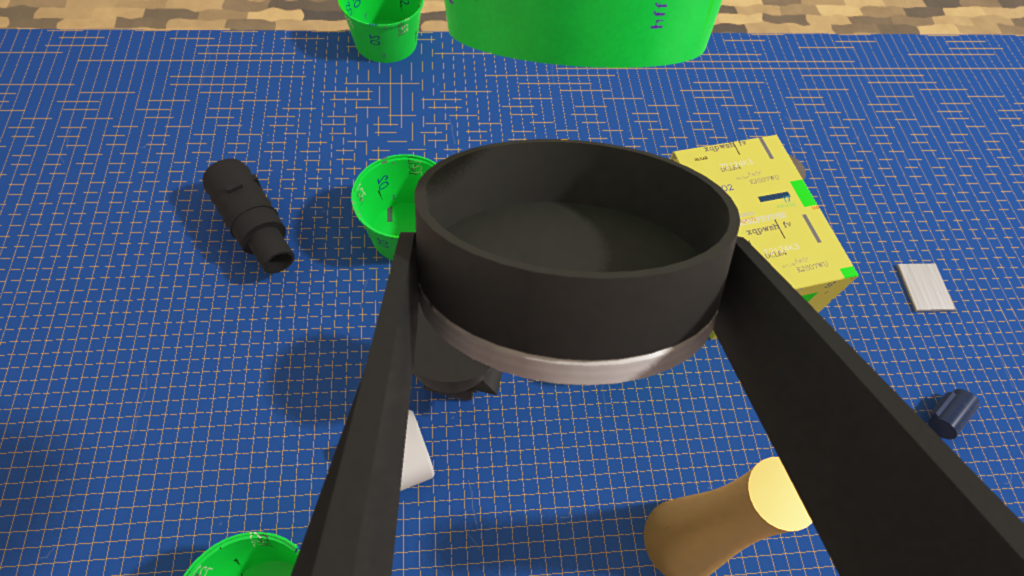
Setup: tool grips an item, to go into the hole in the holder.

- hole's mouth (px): [575, 194]
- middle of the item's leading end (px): [575, 35]
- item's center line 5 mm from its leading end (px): [578, 7]
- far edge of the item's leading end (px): [579, 12]
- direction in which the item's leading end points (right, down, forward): [-0.05, 0.84, 0.54]
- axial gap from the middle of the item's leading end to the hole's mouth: 30 mm
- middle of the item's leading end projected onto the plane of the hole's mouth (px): [562, 180]
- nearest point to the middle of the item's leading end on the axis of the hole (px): [591, 43]

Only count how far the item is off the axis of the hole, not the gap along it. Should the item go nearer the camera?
Yes
